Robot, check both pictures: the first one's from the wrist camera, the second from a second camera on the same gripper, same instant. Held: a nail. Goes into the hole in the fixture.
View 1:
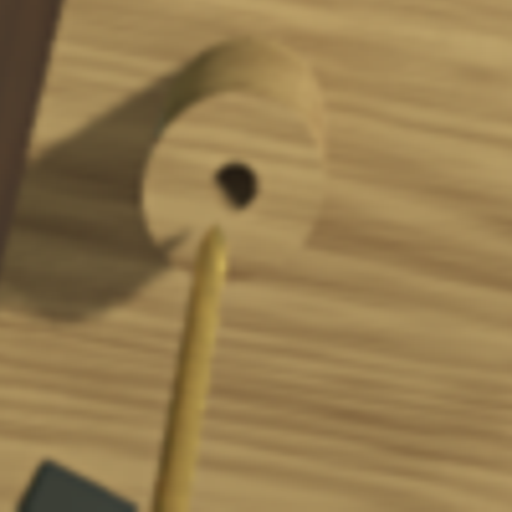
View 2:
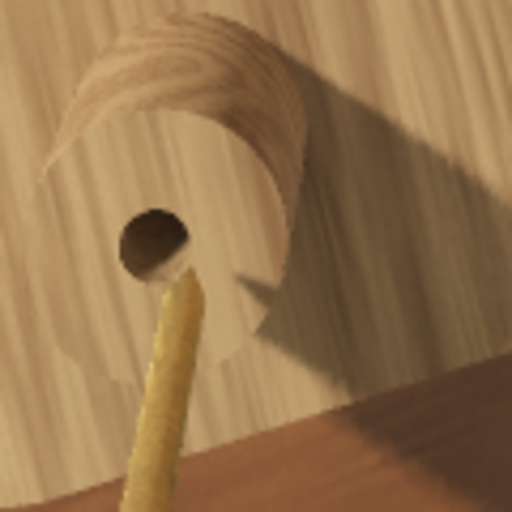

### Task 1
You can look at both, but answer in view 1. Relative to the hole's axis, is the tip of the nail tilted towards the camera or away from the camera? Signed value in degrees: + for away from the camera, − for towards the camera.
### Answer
-3
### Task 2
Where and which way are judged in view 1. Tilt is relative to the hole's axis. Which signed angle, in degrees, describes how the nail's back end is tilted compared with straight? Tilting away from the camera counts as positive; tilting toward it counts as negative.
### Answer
+3°
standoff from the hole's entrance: 2 mm
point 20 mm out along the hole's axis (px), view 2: (94, 453)
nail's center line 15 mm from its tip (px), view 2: (163, 419)
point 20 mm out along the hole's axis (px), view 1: (217, 306)
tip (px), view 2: (190, 269)
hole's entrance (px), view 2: (154, 246)
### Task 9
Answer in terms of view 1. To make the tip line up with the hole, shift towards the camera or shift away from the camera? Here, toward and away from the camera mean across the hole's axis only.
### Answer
towards
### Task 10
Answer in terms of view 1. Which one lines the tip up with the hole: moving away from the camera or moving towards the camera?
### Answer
towards
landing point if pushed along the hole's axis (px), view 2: (195, 249)
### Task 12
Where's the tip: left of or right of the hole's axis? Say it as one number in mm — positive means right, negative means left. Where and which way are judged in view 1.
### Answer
-1
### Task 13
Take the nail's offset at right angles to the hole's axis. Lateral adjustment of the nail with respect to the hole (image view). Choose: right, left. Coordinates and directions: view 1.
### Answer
Right
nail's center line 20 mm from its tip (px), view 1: (193, 365)
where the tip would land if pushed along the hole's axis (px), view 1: (218, 212)
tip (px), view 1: (216, 224)
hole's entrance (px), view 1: (234, 186)
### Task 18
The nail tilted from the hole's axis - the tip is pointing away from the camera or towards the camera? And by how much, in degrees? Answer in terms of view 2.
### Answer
1° away
